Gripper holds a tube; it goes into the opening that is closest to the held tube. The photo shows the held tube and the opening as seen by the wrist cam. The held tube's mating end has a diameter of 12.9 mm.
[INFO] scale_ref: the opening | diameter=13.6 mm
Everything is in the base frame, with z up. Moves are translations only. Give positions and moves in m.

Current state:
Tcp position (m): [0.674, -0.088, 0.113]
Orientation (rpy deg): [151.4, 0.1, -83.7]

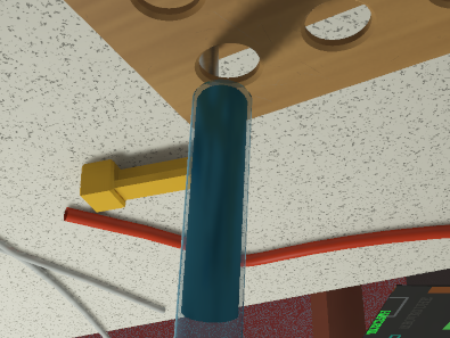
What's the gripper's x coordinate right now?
0.674
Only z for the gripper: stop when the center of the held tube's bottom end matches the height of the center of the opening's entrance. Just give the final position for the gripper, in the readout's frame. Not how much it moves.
[0.674, -0.088, 0.105]
